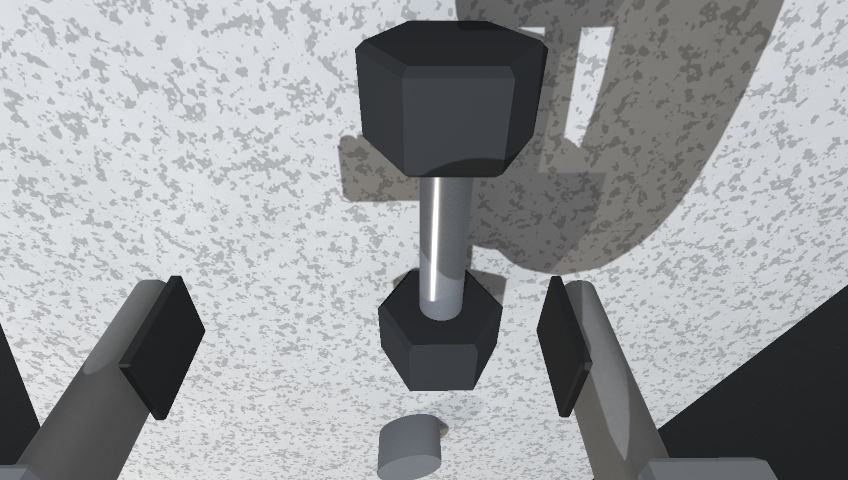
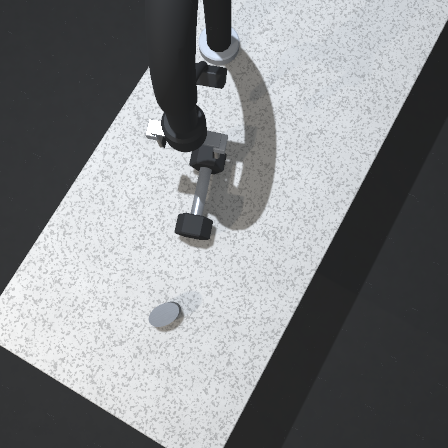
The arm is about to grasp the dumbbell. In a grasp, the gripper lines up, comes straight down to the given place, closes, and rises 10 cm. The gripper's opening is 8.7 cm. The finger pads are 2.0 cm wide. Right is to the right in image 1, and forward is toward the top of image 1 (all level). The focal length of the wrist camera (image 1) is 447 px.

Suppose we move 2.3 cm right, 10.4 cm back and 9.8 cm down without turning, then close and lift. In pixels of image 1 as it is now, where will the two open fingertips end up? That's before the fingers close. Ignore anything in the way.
(361, 299) and (514, 299)

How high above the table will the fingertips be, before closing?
2.8 cm

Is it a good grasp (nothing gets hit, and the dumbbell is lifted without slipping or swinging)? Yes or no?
No

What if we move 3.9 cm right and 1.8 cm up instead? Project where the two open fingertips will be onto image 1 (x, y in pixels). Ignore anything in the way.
(346, 362) and (736, 361)

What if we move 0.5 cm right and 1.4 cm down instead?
(234, 264) and (549, 265)

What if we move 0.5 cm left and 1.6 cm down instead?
(198, 260) and (512, 261)
